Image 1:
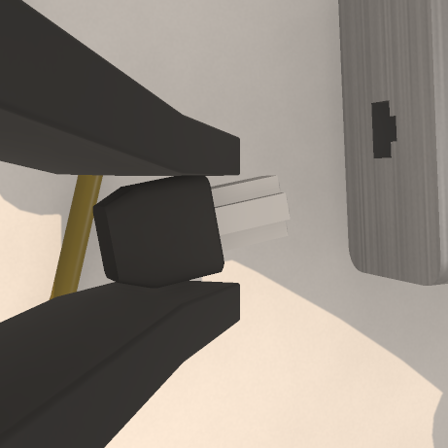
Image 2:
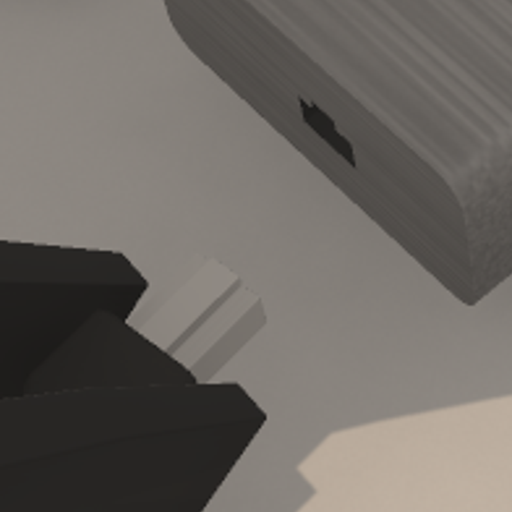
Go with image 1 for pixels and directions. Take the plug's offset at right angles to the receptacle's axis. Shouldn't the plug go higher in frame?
Yes

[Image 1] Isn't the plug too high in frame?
No

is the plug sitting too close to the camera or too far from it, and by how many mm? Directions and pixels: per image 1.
too close to the camera, 5.7 mm

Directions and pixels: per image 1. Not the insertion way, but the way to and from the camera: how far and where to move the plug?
5.7 mm farther from the camera

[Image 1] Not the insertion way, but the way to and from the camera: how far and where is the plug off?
5.7 mm too close to the camera

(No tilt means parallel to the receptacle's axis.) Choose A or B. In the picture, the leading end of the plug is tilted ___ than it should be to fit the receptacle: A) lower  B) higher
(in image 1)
B

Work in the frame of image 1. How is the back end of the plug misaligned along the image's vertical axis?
Tilted down
